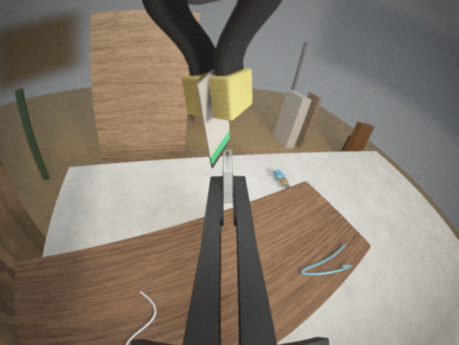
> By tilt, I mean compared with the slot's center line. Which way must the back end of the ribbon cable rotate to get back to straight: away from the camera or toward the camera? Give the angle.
Away from the camera, 21°

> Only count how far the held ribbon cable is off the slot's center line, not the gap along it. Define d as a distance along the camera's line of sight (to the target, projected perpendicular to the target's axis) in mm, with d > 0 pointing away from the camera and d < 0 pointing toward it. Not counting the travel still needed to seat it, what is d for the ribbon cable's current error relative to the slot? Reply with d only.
-12

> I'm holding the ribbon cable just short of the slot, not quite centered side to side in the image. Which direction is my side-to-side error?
Leftward.

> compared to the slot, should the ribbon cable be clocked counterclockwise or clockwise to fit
counterclockwise

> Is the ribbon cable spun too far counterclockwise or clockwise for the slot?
Clockwise

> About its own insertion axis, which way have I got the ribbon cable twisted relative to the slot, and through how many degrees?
Clockwise, through 29 degrees.
